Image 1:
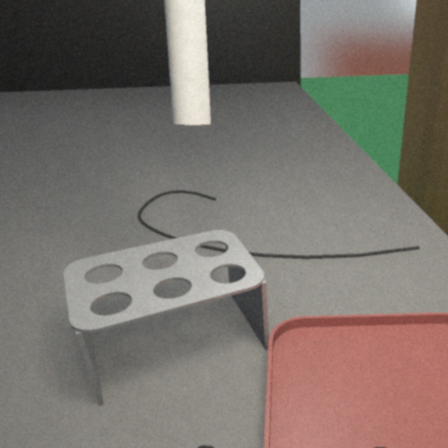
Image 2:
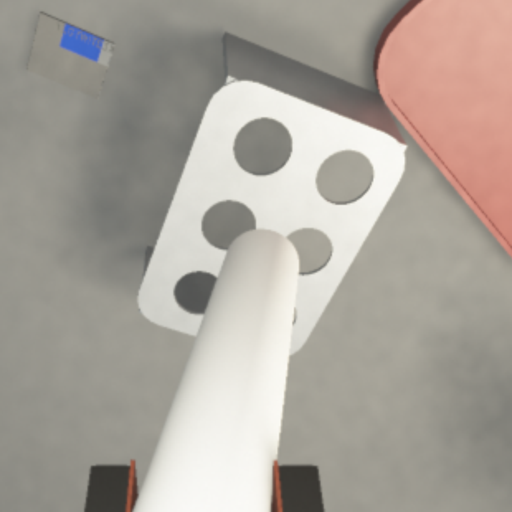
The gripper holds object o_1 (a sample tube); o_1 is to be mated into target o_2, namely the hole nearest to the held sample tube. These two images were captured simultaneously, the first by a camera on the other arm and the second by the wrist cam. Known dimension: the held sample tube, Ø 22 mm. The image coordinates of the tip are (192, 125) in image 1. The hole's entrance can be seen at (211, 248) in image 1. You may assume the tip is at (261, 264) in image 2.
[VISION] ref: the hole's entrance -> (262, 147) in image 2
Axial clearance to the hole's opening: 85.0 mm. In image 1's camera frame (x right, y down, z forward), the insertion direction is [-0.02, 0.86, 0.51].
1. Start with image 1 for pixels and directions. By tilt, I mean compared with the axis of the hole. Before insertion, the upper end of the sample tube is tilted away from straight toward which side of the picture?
Right

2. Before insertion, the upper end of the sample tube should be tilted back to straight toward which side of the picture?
Left

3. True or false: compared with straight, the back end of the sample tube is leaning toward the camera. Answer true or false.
false

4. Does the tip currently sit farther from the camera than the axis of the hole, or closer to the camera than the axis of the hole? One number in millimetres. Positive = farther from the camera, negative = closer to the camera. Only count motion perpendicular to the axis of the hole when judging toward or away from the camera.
4.4

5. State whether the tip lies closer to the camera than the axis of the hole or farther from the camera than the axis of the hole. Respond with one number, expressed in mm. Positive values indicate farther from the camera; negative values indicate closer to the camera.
4.4

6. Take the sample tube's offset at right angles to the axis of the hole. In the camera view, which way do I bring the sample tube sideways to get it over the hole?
To the right
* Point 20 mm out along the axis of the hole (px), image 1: (208, 222)
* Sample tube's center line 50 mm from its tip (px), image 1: (186, 36)
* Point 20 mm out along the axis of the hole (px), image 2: (266, 169)
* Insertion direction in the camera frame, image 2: [0.01, -0.67, 0.74]
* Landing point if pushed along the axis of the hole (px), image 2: (248, 147)
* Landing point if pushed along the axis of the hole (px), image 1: (206, 245)

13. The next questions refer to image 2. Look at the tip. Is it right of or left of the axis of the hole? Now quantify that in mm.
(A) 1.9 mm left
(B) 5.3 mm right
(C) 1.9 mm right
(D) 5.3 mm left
D

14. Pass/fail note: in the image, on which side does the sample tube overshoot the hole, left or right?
Left
